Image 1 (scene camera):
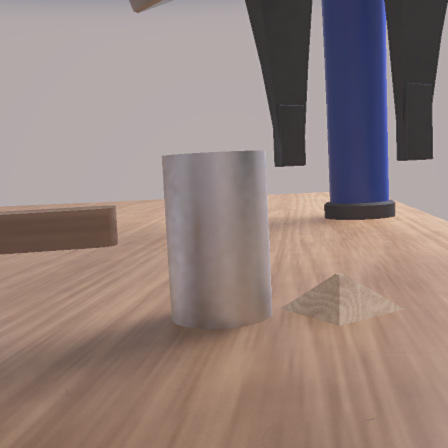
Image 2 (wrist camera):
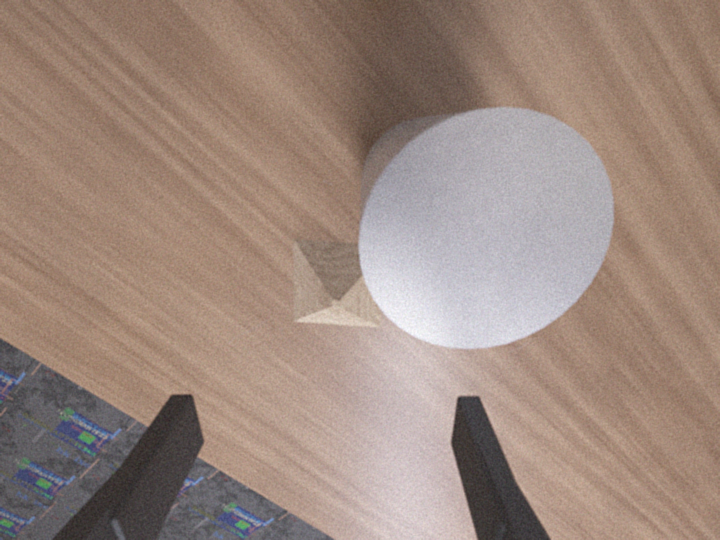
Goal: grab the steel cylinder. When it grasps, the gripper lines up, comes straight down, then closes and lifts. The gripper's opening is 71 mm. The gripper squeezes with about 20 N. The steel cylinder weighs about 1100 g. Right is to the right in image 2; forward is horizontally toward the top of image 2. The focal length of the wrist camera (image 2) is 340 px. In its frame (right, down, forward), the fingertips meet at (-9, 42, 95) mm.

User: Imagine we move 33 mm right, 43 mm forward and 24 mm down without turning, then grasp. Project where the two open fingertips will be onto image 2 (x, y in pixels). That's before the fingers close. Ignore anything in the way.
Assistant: (320, 244) and (561, 245)

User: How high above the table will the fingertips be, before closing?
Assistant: 46 mm

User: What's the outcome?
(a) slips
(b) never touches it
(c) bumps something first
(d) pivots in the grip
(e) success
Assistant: e

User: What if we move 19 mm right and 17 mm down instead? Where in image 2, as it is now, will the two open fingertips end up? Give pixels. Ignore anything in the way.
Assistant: (279, 378) and (498, 379)

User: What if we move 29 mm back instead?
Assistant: (216, 487) and (443, 489)

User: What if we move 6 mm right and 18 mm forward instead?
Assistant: (209, 365) and (484, 366)

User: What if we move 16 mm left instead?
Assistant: (141, 418) and (394, 419)

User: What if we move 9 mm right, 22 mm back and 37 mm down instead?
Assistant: (271, 386) and (446, 386)

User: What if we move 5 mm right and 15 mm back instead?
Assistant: (224, 457) and (463, 458)
